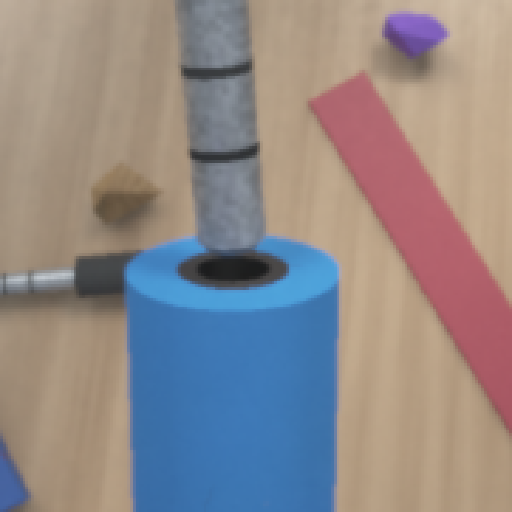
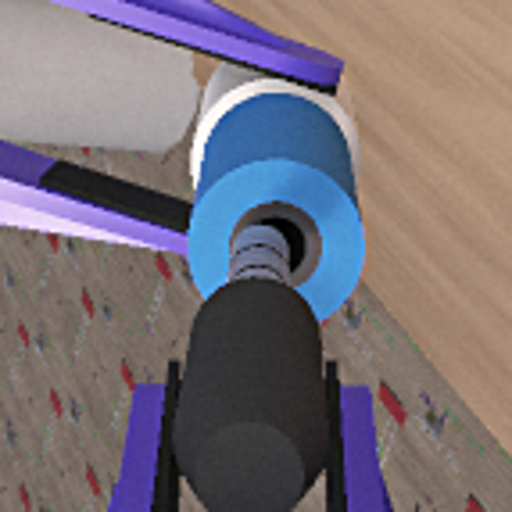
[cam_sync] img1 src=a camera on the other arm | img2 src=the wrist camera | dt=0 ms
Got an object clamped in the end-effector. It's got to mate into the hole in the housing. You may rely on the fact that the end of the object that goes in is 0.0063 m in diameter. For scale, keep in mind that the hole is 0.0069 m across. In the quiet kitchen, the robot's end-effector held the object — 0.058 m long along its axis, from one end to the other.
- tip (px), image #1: (232, 246)
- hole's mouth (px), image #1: (233, 268)
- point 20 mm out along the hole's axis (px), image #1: (232, 58)
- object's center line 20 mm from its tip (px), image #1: (213, 31)
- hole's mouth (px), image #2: (275, 246)
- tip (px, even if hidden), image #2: (259, 251)
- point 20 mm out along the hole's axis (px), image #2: (275, 317)
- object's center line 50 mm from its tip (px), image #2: (251, 431)
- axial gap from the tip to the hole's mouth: 2.9 mm
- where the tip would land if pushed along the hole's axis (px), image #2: (260, 242)
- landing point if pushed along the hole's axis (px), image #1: (232, 276)
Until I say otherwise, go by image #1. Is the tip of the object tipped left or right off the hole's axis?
right
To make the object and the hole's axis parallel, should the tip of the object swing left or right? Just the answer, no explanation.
left
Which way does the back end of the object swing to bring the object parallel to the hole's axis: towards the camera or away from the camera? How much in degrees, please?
away, 1°
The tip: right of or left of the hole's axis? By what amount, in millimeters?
0.0 mm
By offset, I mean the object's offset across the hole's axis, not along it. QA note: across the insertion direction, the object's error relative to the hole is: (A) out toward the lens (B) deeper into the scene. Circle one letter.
A
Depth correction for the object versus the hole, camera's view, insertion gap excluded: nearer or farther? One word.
farther
